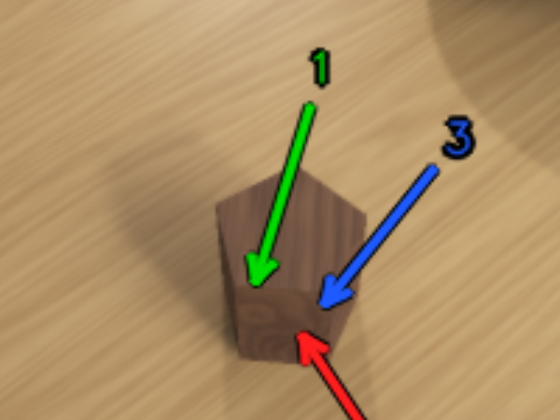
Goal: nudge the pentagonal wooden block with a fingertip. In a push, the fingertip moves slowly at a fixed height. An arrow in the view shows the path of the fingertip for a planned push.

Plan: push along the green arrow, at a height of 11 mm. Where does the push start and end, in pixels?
From (310, 107) to (255, 281)

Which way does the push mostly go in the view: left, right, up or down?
down

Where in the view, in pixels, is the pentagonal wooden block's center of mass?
(288, 272)

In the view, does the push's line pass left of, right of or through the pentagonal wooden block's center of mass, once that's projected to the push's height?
Left of it

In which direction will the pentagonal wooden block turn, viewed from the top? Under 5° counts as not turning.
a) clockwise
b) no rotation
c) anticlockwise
c
